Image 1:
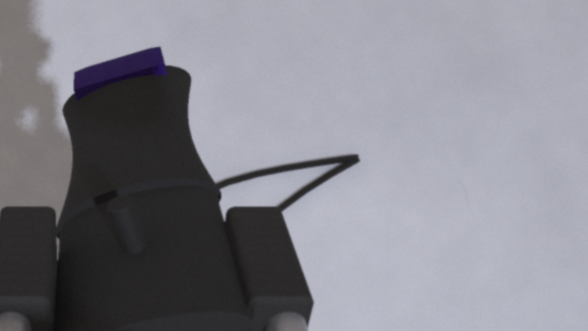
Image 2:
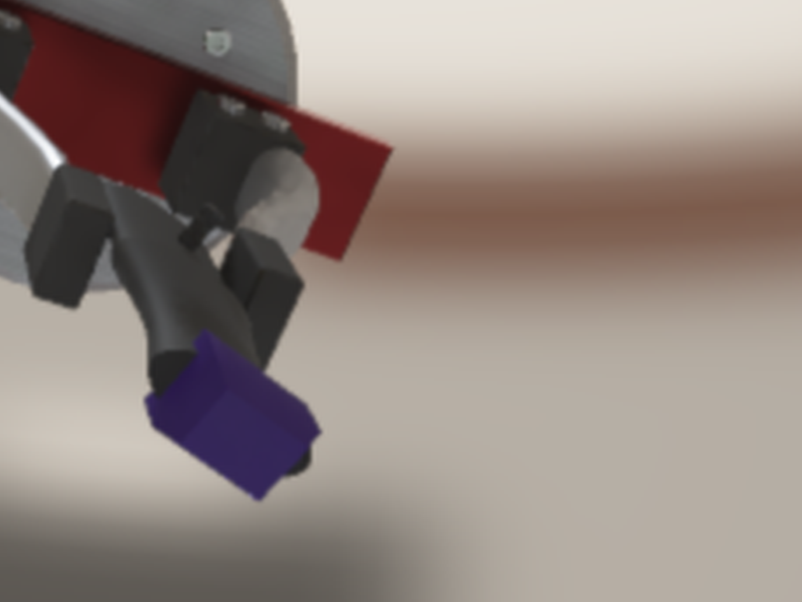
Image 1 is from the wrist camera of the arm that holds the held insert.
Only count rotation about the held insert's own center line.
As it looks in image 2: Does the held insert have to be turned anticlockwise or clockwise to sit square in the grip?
anticlockwise
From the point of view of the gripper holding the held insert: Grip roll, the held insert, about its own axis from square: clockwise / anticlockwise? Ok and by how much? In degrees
anticlockwise, 17.5°
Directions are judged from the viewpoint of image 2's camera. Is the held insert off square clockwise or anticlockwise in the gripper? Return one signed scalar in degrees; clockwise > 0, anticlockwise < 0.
17.5
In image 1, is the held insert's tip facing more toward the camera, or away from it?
away
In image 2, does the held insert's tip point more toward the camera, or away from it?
toward
